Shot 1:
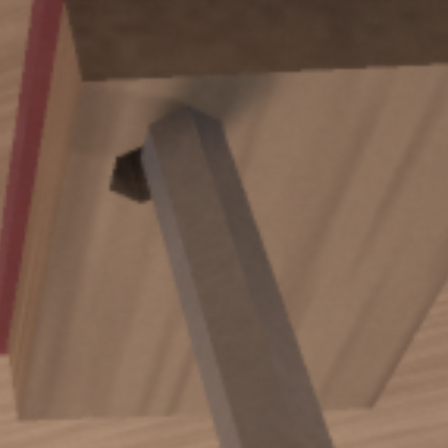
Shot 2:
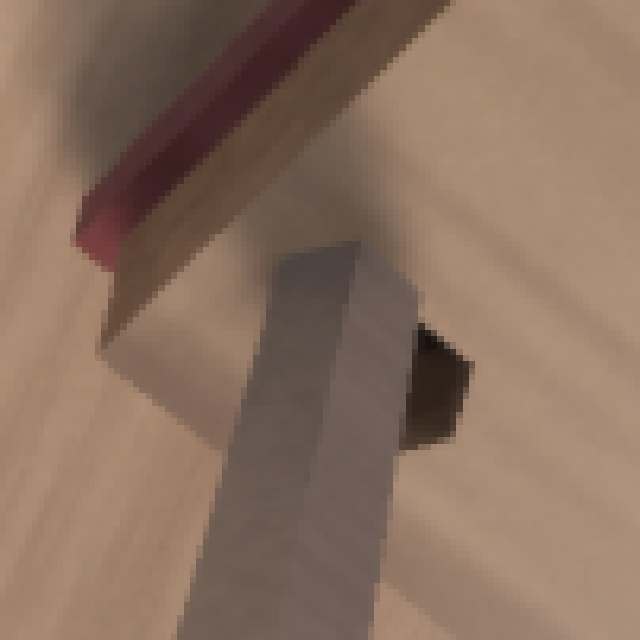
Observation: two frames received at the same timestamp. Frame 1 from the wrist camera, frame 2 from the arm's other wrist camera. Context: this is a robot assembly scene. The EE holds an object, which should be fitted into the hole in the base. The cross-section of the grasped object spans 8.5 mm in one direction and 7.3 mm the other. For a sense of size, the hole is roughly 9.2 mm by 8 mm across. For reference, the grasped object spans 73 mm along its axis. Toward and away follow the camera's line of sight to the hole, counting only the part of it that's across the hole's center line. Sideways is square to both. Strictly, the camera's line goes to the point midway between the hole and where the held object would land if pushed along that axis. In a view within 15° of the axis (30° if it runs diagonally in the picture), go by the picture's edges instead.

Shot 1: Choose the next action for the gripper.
Tilt the object's rear end 4.8 deg farther from the camera, pivoting on its tip. Shift the object 3.8 mm left and 4.0 mm farther from the camera. Then slide it straight in.
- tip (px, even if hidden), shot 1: [179, 137]
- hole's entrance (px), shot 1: [149, 172]
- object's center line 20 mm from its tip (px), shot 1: [219, 265]
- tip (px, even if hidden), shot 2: [343, 307]
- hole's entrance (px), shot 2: [389, 387]
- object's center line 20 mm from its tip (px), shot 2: [302, 500]
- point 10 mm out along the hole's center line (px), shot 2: [388, 489]
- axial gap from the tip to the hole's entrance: 0.5 mm
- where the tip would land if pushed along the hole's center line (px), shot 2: [343, 303]
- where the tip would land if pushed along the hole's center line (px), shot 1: [178, 134]
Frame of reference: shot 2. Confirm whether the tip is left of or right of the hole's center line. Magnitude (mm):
2.5 mm left
